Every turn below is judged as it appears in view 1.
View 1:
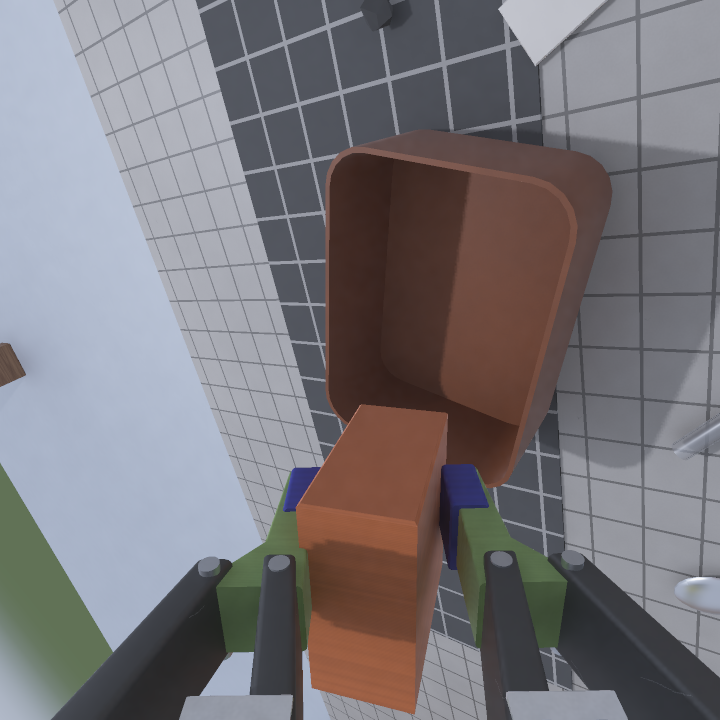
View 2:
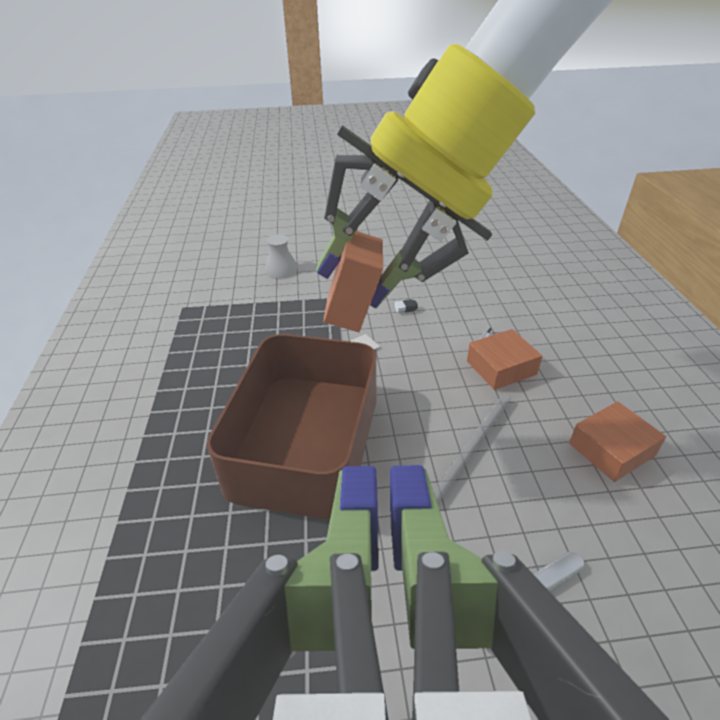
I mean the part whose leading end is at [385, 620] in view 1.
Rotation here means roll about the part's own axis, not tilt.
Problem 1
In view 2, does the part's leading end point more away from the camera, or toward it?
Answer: toward

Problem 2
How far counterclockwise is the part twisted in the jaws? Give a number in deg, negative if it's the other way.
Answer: -16
